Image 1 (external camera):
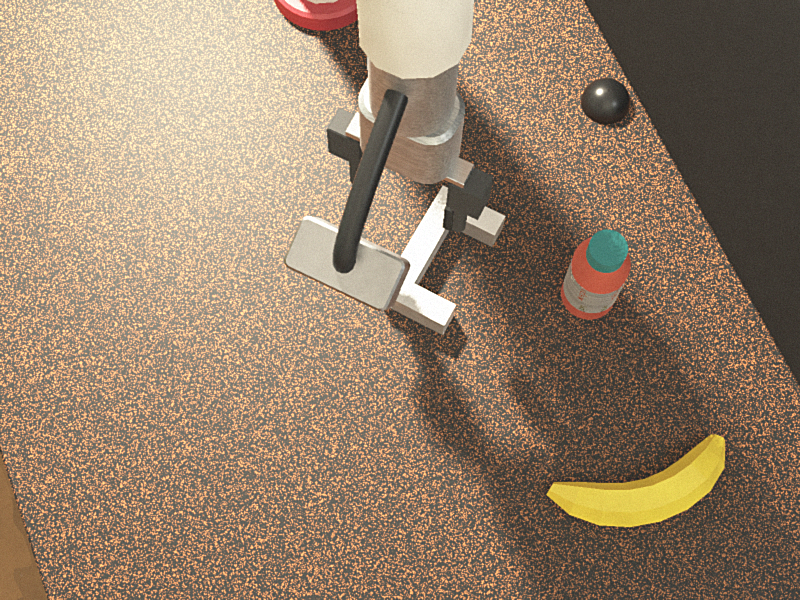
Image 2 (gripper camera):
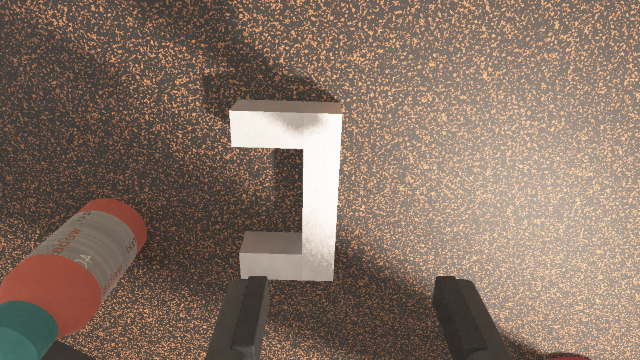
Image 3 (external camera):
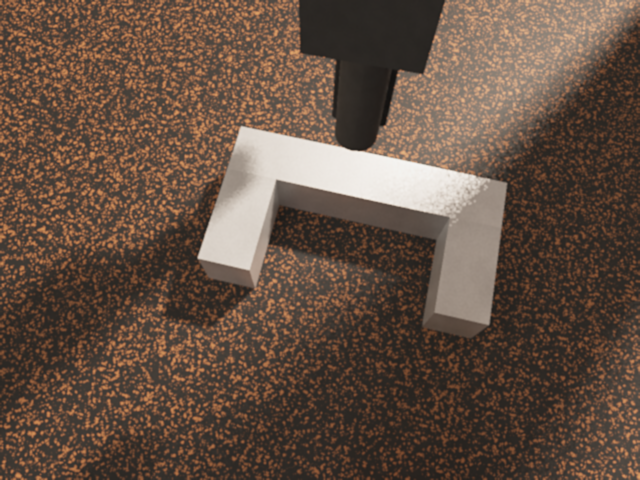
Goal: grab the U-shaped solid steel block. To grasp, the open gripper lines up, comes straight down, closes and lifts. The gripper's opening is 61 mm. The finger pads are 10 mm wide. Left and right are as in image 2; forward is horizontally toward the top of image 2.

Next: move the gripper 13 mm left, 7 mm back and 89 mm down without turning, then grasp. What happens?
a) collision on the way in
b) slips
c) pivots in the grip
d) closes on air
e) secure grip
e

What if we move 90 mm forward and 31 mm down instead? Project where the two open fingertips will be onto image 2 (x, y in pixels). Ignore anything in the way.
[265, 22] and [443, 21]

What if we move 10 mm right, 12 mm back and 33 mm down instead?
[301, 260] and [435, 260]

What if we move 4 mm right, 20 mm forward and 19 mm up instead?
[270, 281] and [471, 281]

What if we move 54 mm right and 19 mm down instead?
[404, 258] and [552, 258]
